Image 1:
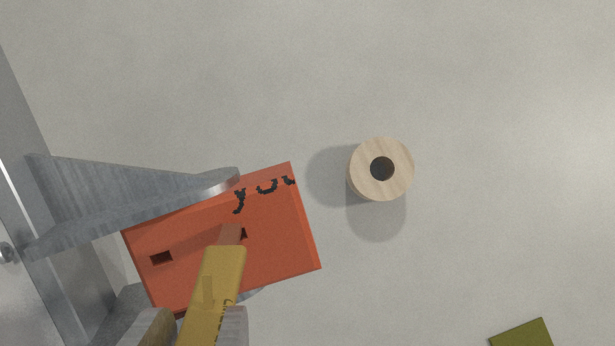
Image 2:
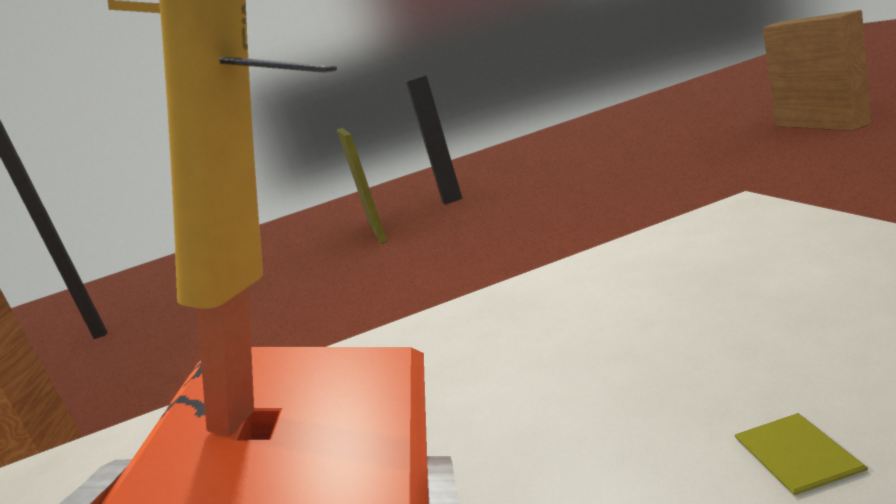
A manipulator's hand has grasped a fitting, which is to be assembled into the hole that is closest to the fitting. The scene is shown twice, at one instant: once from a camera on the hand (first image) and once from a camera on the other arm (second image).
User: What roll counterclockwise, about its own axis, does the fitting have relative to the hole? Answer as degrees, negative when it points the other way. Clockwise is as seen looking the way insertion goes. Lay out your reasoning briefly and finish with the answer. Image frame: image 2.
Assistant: Across its tip, its midline runs from (220,419) to (242,423)
Matched to the hole, that would run from (218,421) to (243,421)
So it's rolled about 17° clockwise
=> -17
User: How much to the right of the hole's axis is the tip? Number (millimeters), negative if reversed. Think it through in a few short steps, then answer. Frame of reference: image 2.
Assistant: Tip at (231,421), hole at (258,423)
Gap along the axis ≈ 0.3 mm
Pushed straight in, it lands at (231,423)
Its miss has a component of 27.6 px left
Scale that way ≈ 11.11 px/mm
Offset = 27.6 / 11.11 = 2.5 mm
=> -2.5
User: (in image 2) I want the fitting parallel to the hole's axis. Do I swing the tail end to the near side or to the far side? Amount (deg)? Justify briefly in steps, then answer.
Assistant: If it were straight, the fitting would be seen about 59° from end-on
It's seen about 56° from end-on
Its tail end leans 59 - 56 = 3° to the near side, so its tip points to the far side
=> Far side, 3 degrees
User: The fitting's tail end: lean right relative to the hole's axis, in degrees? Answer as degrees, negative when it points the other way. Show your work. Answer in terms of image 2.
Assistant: Tip at (231,421)
30 mm back along its center line: (211,99)
If it were straight, that would be at (201,97)
The difference has a component of 9.7 px right
At about 13.35 px/mm, that's 9.7 / 13.35 = 0.7 mm
Its tail end leans asin(0.7 / 30) = 1° that way, so its tip points left
=> 1
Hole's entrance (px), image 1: (236,236)
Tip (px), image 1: (232,227)
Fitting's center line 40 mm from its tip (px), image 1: (205,330)
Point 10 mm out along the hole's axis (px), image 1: (232,253)
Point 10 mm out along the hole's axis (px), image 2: (251,327)
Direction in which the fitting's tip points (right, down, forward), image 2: [-0.06, 0.94, 0.34]
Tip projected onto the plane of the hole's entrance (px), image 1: (232,226)
